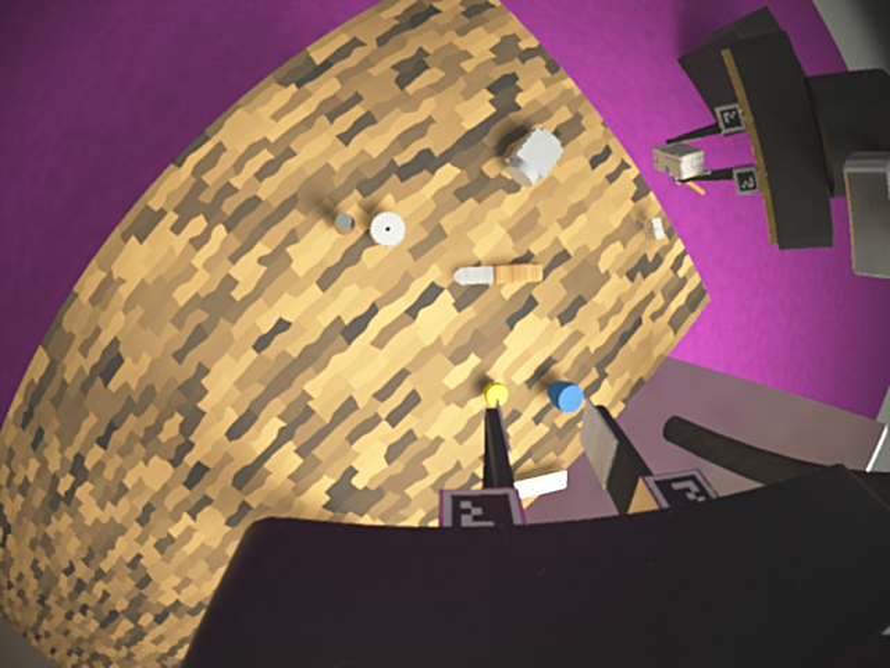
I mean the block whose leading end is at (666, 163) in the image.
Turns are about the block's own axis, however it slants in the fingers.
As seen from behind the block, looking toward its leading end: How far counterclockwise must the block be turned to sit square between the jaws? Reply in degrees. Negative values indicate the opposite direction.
-19
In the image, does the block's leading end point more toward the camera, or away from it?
Toward
